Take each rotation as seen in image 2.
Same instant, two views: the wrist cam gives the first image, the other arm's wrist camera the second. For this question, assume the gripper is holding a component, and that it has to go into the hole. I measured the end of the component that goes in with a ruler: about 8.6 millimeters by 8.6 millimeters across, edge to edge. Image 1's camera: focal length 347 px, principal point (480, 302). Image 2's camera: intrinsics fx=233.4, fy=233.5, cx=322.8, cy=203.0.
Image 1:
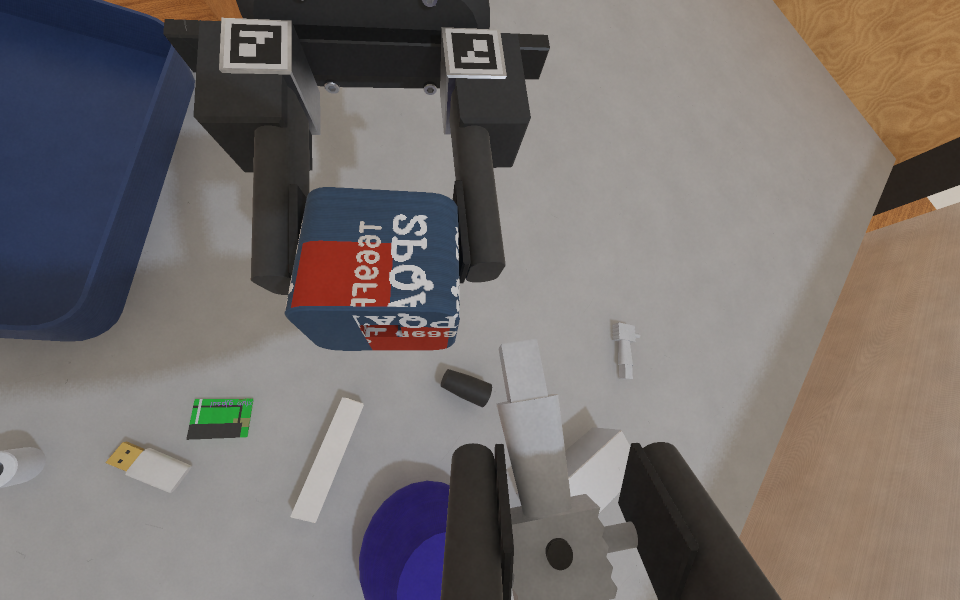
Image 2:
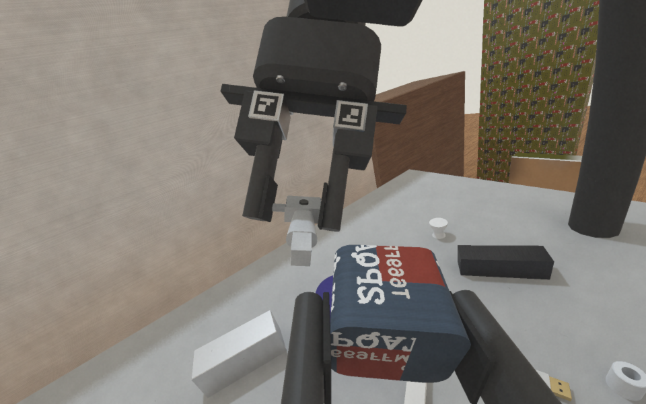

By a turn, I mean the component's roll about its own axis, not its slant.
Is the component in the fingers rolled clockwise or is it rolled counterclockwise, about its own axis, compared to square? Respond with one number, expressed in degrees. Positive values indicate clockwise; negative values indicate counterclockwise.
-1
